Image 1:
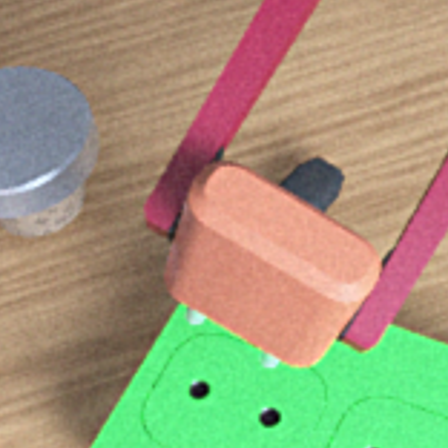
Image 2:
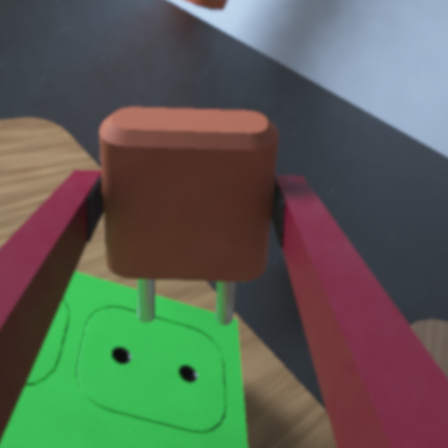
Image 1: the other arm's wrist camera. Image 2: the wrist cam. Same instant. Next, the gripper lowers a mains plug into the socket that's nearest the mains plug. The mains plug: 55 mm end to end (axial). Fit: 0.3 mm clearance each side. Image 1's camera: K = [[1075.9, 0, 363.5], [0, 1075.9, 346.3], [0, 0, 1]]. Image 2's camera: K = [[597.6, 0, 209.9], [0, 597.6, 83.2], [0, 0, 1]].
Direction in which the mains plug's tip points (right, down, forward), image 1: [-0.29, 0.36, 0.89]
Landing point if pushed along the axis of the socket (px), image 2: (153, 380)
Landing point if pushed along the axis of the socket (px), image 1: (244, 387)
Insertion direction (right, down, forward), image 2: [-0.38, 0.84, 0.37]
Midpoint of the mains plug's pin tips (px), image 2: (185, 318)
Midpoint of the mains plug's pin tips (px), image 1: (231, 338)
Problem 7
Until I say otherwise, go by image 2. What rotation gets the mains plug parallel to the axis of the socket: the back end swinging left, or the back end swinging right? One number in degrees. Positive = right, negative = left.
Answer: +19
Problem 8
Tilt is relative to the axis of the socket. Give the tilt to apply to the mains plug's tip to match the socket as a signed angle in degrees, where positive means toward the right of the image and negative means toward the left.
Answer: -19°
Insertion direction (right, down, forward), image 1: [0.03, 0.51, 0.86]
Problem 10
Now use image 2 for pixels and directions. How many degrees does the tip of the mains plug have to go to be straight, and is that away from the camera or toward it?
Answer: 7°, toward the camera
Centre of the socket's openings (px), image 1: (234, 403)
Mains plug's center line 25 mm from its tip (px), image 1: (254, 293)
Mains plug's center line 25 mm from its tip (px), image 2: (187, 237)
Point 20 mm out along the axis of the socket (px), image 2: (182, 312)
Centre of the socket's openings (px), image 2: (155, 364)
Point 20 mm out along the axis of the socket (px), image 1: (222, 362)
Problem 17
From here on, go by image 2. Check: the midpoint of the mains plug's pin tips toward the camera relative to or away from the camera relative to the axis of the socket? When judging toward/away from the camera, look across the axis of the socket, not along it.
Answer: Toward
